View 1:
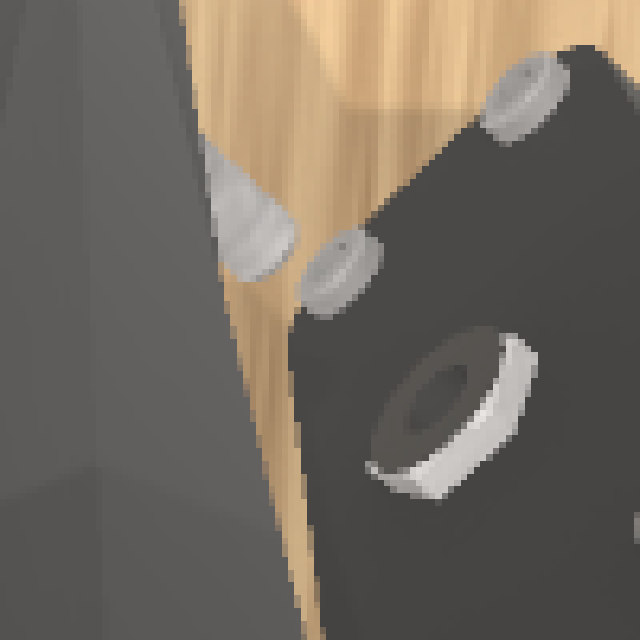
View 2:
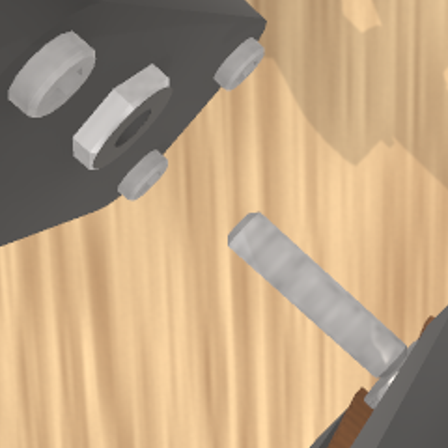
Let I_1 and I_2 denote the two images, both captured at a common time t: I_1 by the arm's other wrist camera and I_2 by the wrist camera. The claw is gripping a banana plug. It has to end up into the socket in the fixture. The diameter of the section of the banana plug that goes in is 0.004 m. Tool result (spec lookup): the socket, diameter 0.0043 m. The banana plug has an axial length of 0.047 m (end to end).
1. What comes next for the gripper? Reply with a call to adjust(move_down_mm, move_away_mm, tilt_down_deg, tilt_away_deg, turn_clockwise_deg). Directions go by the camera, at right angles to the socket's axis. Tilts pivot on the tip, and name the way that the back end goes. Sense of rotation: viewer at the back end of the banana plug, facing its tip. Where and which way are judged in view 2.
adjust(-0.1, 0.0, 0, 0, 0)
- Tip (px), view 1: (277, 258)
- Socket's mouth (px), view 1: (436, 399)
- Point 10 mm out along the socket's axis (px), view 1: (296, 277)
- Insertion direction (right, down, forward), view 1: [0.72, 0.66, 0.22]
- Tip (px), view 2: (239, 224)
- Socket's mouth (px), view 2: (132, 128)
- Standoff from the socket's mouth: 11.4 mm
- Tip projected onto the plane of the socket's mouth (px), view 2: (131, 129)
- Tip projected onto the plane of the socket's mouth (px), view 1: (438, 398)
